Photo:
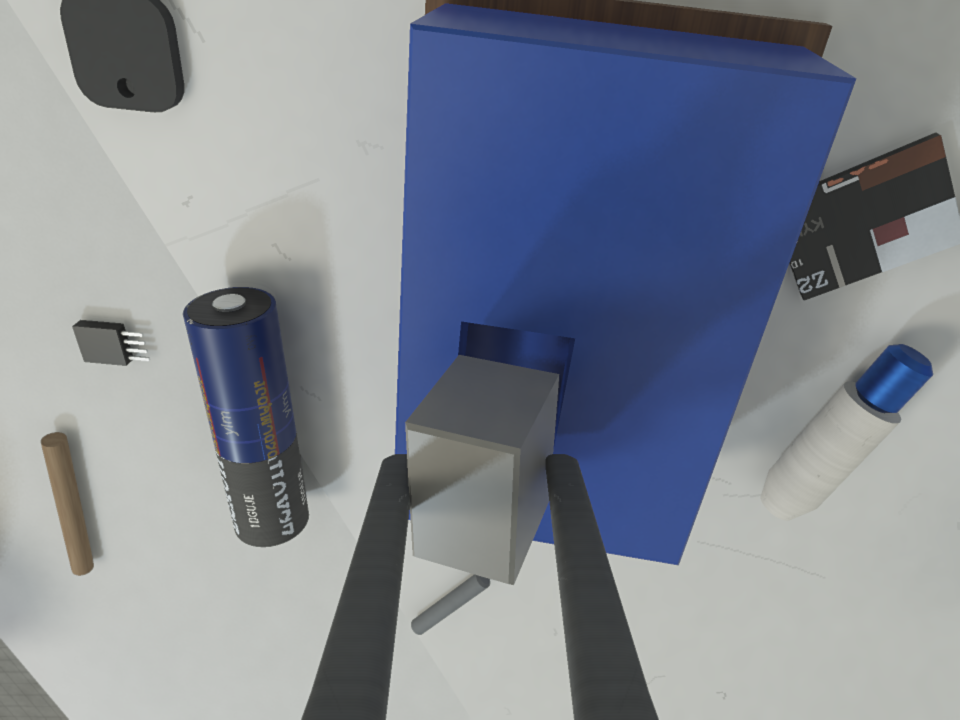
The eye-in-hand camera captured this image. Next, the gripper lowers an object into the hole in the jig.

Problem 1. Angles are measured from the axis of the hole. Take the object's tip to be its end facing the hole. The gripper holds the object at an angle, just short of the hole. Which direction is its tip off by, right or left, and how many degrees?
Right, 13 degrees
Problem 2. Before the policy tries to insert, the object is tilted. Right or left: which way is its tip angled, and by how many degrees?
Right, 13 degrees
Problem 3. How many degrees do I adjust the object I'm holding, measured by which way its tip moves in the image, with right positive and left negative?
-13°
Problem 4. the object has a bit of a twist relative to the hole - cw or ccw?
ccw
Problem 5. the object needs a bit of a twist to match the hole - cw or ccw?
cw
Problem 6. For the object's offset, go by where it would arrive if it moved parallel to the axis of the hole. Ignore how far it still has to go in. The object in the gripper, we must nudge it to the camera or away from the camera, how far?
To the camera, 2 mm.
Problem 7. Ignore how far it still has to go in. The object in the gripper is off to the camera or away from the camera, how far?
Away from the camera, 2 mm.
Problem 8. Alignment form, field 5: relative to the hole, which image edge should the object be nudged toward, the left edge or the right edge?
Left edge
